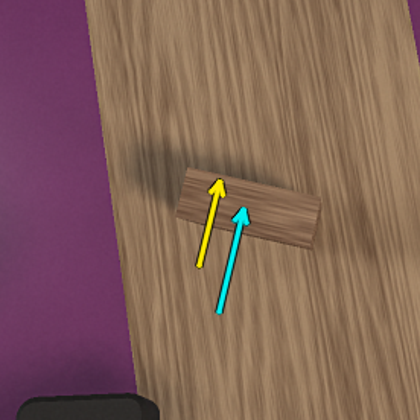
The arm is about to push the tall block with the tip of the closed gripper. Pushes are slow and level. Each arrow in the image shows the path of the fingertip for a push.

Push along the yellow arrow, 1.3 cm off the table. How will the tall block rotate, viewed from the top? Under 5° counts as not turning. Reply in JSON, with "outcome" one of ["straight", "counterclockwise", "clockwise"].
{"outcome": "clockwise"}
